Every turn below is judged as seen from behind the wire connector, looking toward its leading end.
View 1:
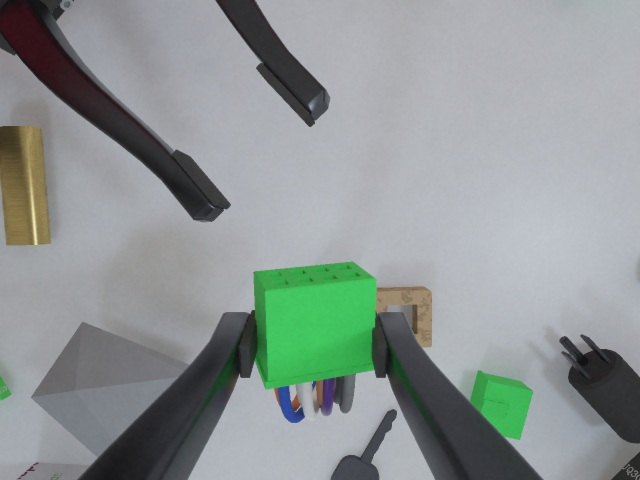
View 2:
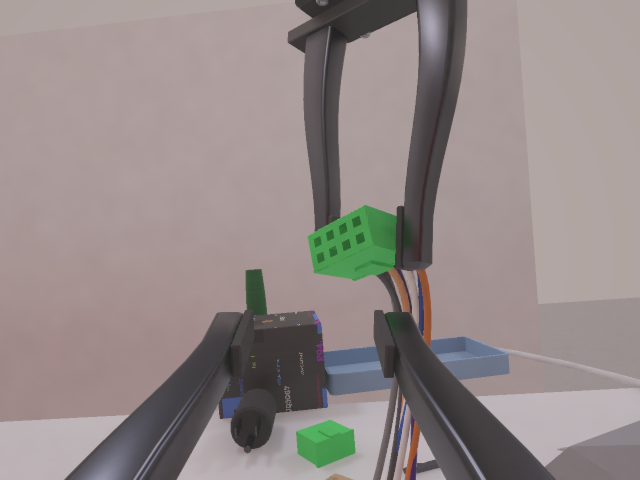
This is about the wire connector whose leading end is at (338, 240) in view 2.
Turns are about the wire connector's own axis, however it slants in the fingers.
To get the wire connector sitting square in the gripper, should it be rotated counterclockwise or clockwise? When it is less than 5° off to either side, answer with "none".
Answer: counterclockwise
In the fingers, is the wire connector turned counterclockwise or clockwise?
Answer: clockwise
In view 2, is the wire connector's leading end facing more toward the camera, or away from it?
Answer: toward
